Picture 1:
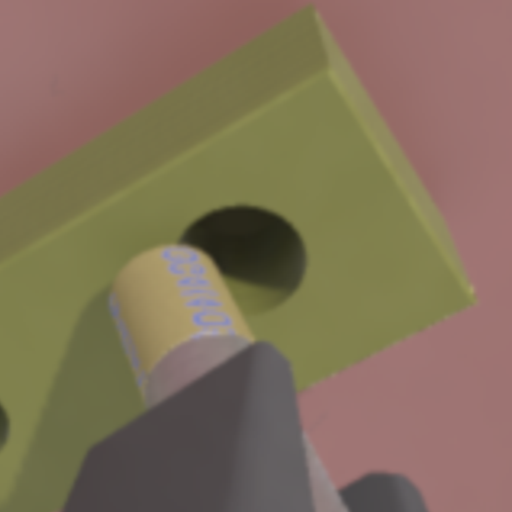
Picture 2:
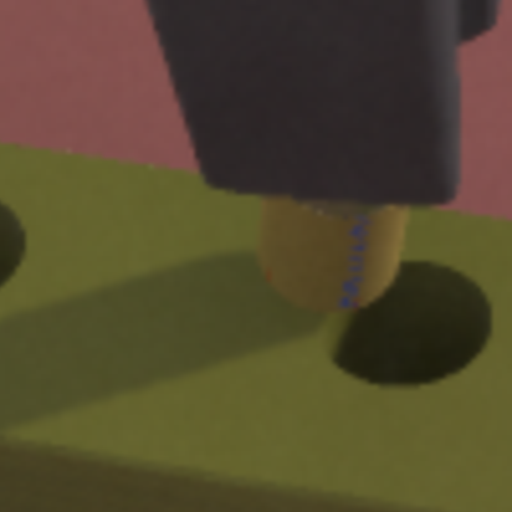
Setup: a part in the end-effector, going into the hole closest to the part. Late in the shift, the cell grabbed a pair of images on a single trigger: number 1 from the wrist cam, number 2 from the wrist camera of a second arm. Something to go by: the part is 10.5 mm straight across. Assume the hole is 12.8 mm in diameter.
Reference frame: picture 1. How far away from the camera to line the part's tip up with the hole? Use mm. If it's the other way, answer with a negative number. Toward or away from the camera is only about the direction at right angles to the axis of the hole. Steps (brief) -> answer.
Picture 1: tip at (164, 290), hole at (240, 263)
Picture 2: tip at (327, 254), hole at (405, 322)
Let g be the gap along the axis, d the offset away from picture 1's camera, and s the offset to the right in picture 1
s ≈ -7.2 mm
In picture 1 it looks 2.1 mm out along the axis: 0.55 g + 0.83 d + 0.06 s = 2.1
In picture 2 it looks 5.5 mm out along the axis: 0.7 g - 0.43 d - 0.57 s = 5.5
Solving: g = 2.7 mm, d = 1.2 mm
=> -1.2

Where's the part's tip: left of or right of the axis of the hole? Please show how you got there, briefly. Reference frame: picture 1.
Tip at (164, 290), hole at (240, 263)
Gap along the axis ≈ 2.8 mm
Pushed straight in, it lands at (164, 273)
Its miss has a component of 75.4 px left
Scale that way ≈ 10.46 px/mm
Offset = 75.4 / 10.46 = 7.2 mm
=> left

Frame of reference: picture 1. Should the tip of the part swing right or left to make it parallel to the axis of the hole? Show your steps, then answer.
Tip at (164, 290)
10 mm back along its center line: (194, 357)
If it were straight, that would be at (160, 358)
The difference has a component of 33.5 px right
At about 11.76 px/mm, that's 33.5 / 11.76 = 2.8 mm
Its tail end leans asin(2.8 / 10) = 16° that way, so its tip points left
=> right

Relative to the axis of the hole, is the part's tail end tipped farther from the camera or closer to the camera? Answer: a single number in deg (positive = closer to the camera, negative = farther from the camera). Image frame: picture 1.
-2

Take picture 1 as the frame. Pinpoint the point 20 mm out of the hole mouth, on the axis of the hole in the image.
(249, 404)

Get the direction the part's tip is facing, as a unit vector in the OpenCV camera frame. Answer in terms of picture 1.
[-0.31, -0.55, 0.78]

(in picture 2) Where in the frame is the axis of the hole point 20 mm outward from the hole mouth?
(386, 119)

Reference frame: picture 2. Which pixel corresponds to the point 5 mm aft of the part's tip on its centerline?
(333, 217)

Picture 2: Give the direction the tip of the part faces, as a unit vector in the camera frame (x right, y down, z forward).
[-0.10, 0.37, 0.92]

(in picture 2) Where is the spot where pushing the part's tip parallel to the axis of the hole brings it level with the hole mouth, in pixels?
(330, 280)
